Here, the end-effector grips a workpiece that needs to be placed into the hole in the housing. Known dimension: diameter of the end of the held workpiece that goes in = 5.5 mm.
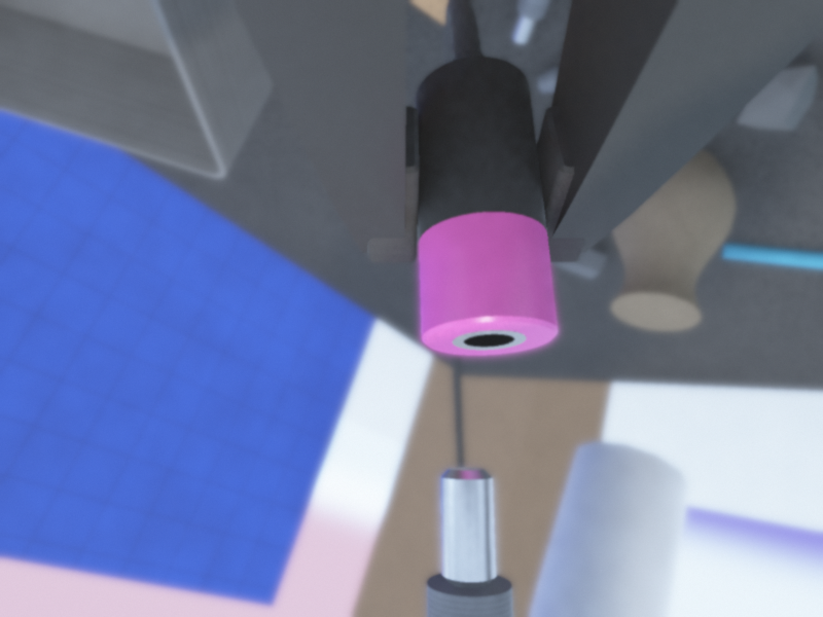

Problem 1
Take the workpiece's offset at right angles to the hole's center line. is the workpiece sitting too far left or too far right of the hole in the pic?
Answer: too far left
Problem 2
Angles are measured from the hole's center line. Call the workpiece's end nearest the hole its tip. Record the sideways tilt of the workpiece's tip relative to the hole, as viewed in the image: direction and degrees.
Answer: Right, 2°
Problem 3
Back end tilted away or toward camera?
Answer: away
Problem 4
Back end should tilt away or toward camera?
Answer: toward
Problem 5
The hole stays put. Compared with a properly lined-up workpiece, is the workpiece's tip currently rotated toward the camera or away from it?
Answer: The tip is rotated 8° toward the camera.
